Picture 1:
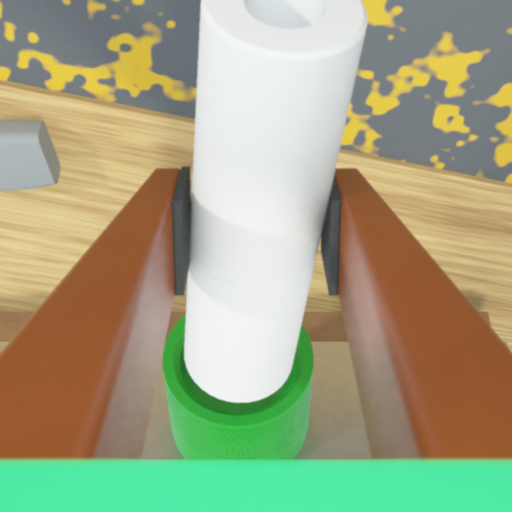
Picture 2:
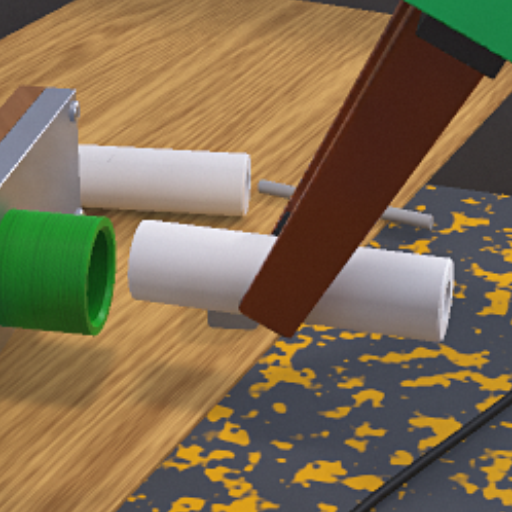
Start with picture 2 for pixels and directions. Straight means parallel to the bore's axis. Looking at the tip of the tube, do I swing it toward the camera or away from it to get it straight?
Toward
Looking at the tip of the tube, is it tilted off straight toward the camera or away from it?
Away
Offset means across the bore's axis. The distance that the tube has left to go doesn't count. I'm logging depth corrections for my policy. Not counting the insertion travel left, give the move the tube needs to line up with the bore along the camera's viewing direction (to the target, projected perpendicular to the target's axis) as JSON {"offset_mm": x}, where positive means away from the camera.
{"offset_mm": 3.7}
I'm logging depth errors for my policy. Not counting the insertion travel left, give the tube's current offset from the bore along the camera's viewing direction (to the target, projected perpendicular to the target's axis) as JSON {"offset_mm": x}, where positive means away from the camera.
{"offset_mm": -3.7}
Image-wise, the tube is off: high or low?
High
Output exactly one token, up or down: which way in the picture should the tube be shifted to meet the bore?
down
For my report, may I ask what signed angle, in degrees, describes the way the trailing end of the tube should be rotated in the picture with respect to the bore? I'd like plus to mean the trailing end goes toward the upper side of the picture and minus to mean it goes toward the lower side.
+2°
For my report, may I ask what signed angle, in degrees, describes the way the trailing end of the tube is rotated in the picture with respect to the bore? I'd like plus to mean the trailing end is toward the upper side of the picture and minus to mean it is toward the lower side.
-2°
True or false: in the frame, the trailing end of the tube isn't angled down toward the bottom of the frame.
False
